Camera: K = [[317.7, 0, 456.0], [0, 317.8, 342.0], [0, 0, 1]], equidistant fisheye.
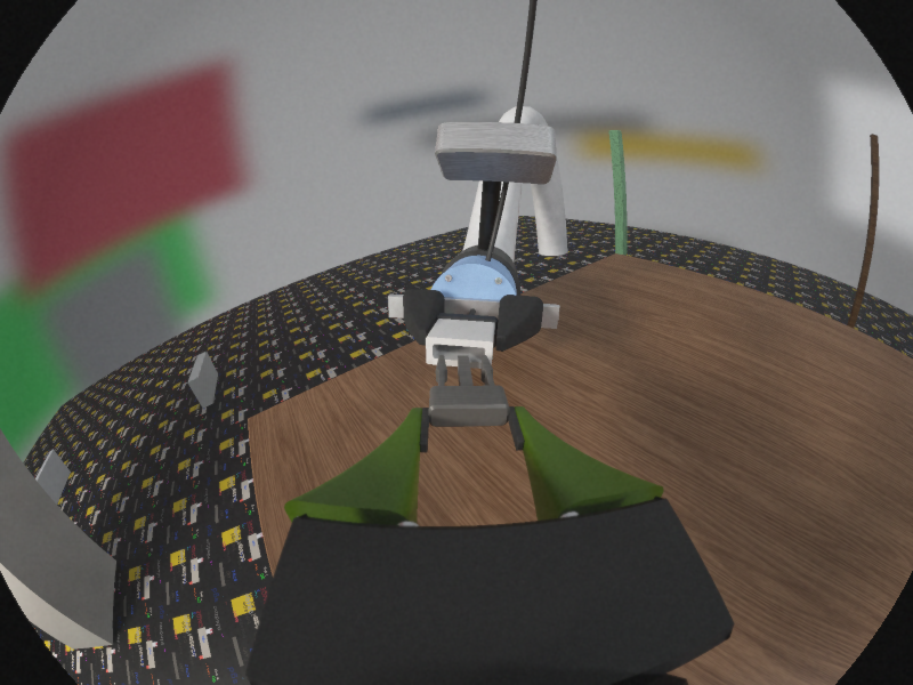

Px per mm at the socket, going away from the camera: 1.8
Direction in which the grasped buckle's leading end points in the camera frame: [-0.04, -0.41, 0.91]

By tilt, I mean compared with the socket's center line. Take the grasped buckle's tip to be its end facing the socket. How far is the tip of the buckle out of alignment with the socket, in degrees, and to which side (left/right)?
10.8 degrees, left
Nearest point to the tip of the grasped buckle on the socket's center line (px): (456, 359)
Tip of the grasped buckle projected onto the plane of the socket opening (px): (464, 356)
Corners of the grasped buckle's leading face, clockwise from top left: (438, 355), (487, 355), (486, 368), (438, 368)
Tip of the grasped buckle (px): (462, 361)

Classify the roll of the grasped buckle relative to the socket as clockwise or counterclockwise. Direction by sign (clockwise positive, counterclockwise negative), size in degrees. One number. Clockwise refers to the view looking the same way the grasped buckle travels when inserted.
0.0
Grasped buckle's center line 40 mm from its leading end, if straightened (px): (448, 407)
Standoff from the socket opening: 6.9 mm
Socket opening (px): (458, 353)

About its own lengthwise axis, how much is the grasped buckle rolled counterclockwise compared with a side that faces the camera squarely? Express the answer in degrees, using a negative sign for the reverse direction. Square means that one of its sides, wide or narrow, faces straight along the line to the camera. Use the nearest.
-7.7
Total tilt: 10.9°
